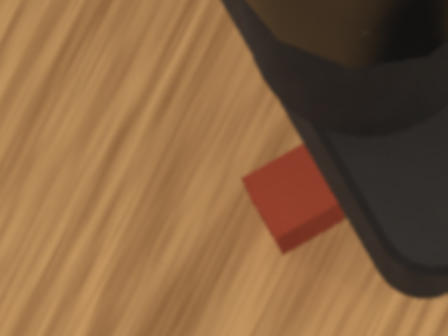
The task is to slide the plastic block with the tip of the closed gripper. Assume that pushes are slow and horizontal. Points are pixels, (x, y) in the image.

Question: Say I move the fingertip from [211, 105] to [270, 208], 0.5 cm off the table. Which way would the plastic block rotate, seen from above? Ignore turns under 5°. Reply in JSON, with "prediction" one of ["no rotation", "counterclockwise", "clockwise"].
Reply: {"prediction": "counterclockwise"}
